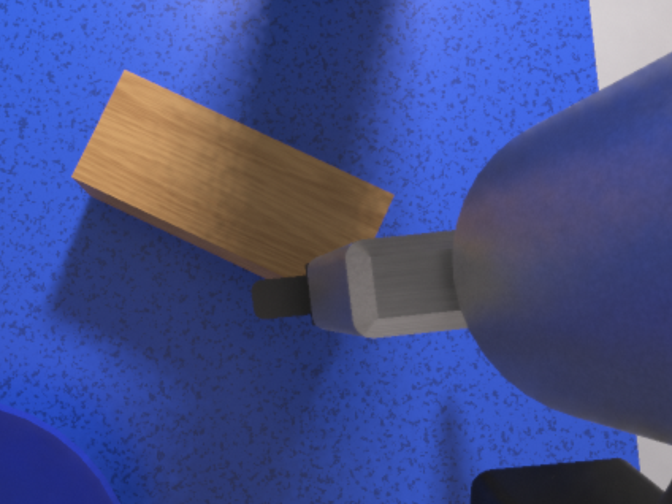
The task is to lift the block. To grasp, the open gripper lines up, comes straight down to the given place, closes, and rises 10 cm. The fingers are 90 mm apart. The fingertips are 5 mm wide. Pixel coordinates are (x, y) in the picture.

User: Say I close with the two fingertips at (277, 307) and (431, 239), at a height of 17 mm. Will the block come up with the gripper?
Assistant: No
